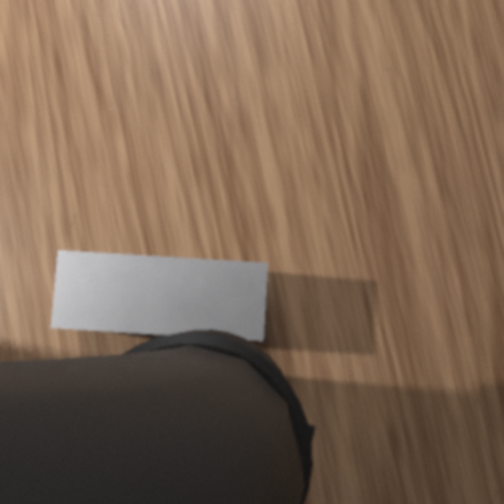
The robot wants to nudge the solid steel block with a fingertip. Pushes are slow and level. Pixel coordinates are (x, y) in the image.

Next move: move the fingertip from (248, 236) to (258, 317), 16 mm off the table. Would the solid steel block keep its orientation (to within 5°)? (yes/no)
no
